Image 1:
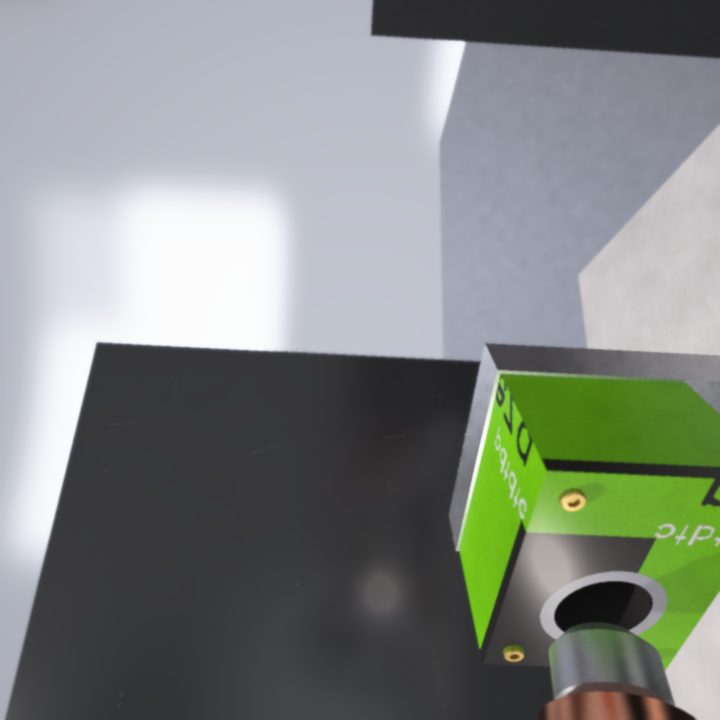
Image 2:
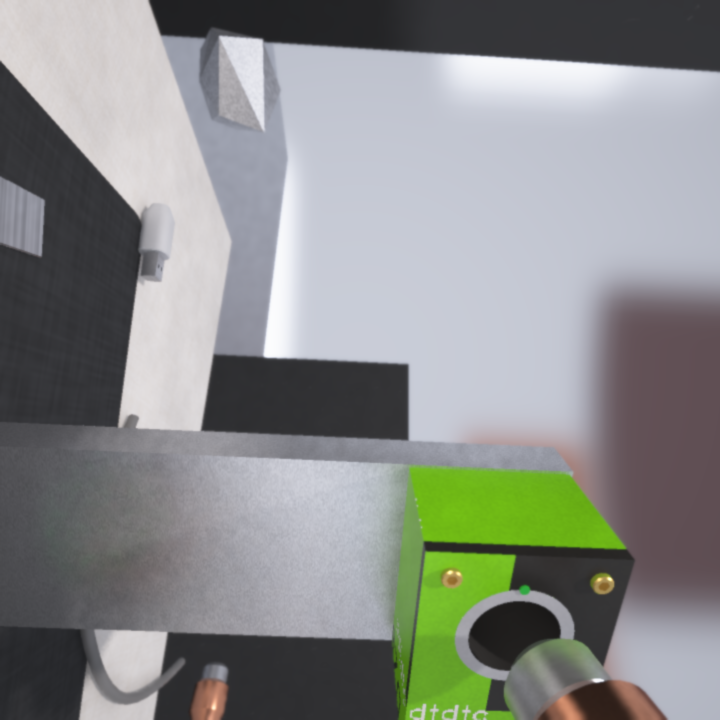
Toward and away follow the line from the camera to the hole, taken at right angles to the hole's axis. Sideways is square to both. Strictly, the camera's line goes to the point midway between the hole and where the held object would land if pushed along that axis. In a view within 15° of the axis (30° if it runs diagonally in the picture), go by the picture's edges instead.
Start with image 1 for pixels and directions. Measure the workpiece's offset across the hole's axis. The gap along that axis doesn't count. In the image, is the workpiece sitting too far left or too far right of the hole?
Left

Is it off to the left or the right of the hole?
left

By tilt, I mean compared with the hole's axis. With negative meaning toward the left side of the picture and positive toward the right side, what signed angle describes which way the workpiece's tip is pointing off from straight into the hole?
+11°

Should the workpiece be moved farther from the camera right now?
Yes

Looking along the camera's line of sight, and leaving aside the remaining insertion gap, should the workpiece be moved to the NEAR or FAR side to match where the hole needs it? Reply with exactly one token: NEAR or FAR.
FAR
